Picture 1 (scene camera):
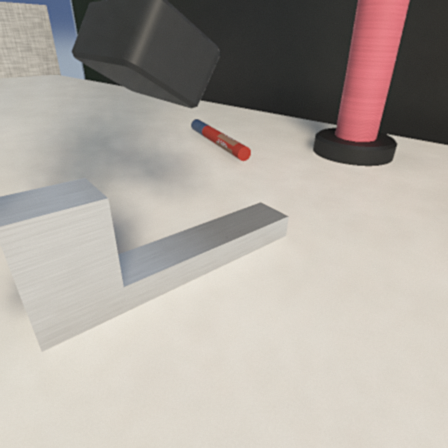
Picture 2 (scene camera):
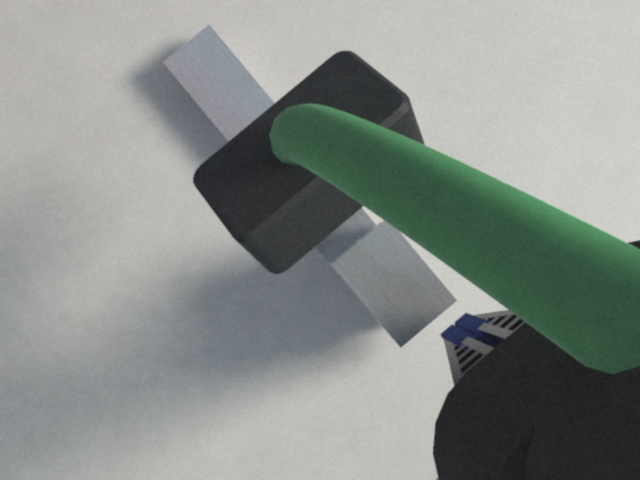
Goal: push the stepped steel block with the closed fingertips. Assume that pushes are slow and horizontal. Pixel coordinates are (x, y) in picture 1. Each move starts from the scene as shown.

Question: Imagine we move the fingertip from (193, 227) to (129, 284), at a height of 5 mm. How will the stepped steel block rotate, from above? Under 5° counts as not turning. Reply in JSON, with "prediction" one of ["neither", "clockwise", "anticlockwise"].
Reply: {"prediction": "clockwise"}

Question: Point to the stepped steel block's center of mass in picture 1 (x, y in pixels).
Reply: (136, 254)

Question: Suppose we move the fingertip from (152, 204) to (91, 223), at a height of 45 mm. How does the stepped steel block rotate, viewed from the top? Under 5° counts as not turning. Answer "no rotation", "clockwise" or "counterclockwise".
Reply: no rotation
